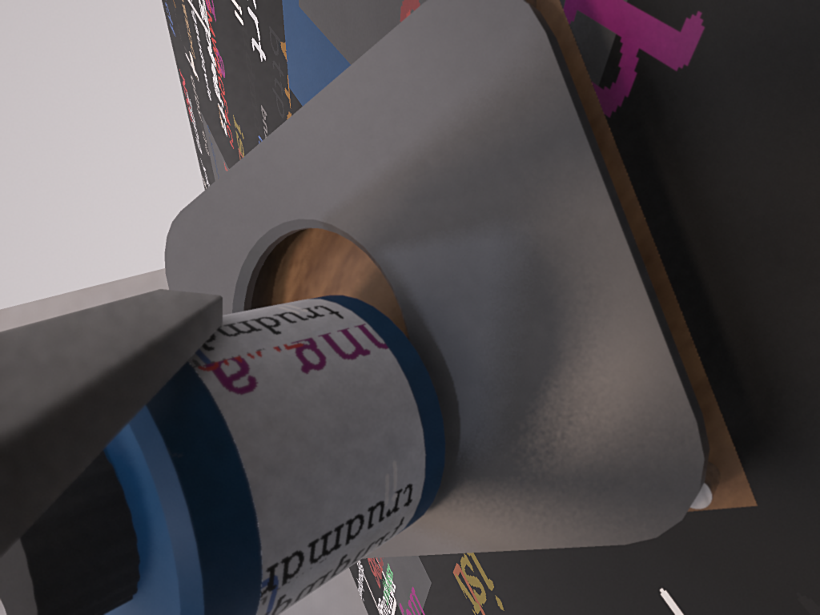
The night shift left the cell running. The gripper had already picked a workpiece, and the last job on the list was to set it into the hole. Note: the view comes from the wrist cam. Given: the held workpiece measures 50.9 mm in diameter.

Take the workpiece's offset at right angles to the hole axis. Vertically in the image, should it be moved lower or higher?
Higher

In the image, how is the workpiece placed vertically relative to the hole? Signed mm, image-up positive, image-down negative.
-17 mm

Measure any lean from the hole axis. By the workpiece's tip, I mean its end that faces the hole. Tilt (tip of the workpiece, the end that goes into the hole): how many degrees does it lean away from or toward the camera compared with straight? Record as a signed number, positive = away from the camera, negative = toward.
-4°

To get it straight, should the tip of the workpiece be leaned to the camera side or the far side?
Lean it 4° to the far side.

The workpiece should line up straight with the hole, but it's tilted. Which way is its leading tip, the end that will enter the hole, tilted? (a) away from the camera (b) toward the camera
b

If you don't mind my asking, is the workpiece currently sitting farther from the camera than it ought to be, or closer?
closer
